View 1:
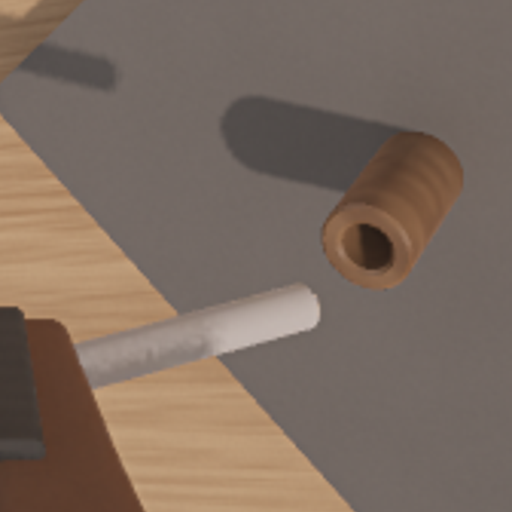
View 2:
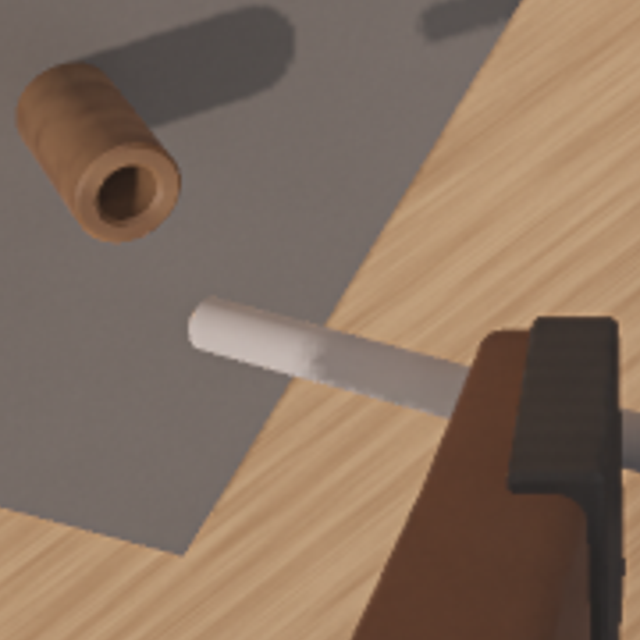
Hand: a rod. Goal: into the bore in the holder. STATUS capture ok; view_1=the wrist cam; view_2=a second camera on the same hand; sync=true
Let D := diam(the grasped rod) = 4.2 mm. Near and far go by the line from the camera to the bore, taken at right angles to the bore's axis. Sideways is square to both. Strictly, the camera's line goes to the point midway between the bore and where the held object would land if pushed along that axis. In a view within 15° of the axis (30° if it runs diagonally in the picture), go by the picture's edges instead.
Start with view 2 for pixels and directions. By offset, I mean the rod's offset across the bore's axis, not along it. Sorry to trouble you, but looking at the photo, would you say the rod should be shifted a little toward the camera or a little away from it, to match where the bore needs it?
toward

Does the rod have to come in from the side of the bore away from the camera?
Yes

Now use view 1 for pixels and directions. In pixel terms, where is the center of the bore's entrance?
(365, 248)

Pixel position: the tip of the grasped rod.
(310, 304)

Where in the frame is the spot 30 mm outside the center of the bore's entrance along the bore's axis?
(258, 400)

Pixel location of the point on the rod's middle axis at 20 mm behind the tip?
(129, 354)

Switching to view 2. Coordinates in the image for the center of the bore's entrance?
(129, 195)

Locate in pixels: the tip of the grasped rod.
(199, 320)

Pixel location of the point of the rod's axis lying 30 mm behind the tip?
(520, 409)

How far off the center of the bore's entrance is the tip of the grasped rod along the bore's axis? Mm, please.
17.4 mm

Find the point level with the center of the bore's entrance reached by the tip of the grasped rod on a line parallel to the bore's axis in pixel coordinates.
(131, 226)

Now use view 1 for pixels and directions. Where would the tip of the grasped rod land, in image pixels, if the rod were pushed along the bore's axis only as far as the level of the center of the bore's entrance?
(369, 222)
